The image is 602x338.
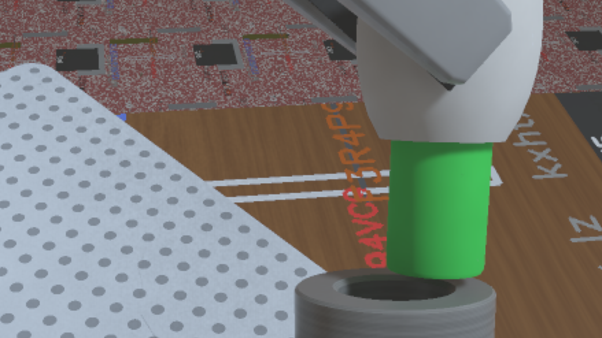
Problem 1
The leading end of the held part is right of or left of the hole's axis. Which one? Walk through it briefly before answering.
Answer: Leading end at [434, 269], hole at [393, 286]
Gap along the axis ≈ 1.9 mm
Pushed straight in, it lands at [433, 283]
Its miss has a component of 39.9 px right
Scale that way ≈ 7.79 px/mm
Offset = 39.9 / 7.79 = 5.1 mm
So: Right

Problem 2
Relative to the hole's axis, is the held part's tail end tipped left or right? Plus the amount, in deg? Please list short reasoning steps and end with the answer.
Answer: Leading end at [434, 269]
20 mm back along its center line: [442, 114]
If it were straight, that would be at [438, 114]
The difference has a component of 4.2 px right
At about 8.1 px/mm, that's 4.2 / 8.1 = 0.5 mm
Its tail end leans asin(0.5 / 20) = 1° that way, so its leading end points left
So: 1 degree right

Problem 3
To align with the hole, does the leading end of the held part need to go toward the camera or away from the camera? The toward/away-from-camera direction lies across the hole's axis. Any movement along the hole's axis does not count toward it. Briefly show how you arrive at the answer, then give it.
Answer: Leading end at [434, 269], hole at [393, 286]
Gap along the axis ≈ 1.9 mm
Pushed straight in, it lands at [433, 283]
Its miss has a component of 4.0 px away from the camera
Scale that way ≈ 1.64 px/mm
Offset = 4.0 / 1.64 = 2.4 mm
So: Toward
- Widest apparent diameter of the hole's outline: 112 px
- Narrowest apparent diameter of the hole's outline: 24 px
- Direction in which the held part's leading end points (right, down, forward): [-0.02, 0.98, 0.20]
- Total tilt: 1 degree
